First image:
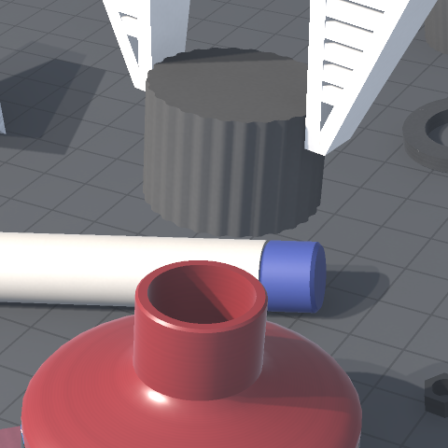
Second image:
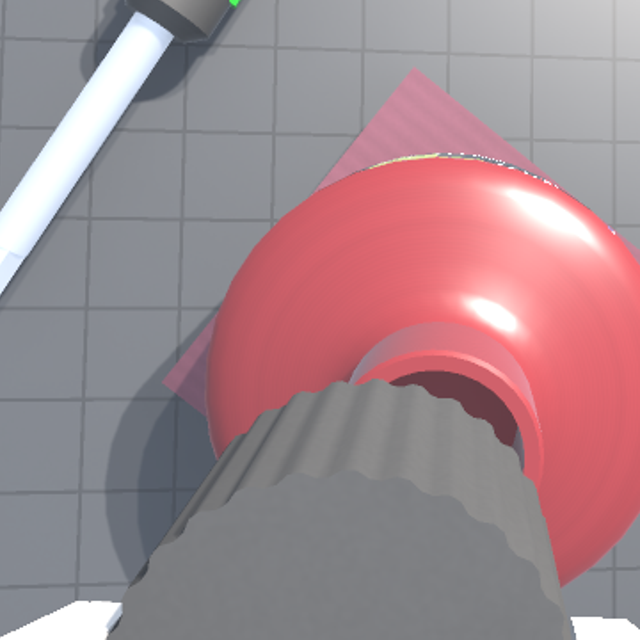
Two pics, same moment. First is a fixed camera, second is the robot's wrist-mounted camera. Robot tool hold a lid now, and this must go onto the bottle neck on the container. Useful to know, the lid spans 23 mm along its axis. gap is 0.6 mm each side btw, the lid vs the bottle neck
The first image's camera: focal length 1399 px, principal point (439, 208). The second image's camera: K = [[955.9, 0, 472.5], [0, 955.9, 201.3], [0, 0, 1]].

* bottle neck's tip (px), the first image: (202, 293)
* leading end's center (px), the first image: (232, 193)
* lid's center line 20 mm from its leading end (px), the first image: (238, 98)
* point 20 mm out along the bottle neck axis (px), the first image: (207, 207)
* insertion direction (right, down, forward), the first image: [-0.13, 0.87, 0.48]
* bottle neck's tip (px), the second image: (434, 459)
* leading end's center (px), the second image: (369, 554)
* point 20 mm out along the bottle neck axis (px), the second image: (427, 529)
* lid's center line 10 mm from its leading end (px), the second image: (359, 608)
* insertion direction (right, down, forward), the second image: [-0.01, -0.08, 1.00]
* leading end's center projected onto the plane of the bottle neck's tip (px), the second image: (390, 462)
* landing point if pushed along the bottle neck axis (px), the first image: (225, 301)

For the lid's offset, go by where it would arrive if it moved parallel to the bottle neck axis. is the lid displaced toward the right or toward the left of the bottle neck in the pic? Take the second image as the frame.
toward the left

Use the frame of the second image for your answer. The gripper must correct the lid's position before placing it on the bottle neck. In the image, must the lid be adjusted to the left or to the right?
To the right

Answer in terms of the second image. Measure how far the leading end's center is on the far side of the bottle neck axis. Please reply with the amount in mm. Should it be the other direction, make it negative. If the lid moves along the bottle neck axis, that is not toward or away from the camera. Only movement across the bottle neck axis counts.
1

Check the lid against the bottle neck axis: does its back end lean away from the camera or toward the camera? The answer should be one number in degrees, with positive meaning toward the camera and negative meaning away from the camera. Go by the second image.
-0.3

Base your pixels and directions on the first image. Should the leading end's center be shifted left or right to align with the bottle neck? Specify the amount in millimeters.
left, 5 mm
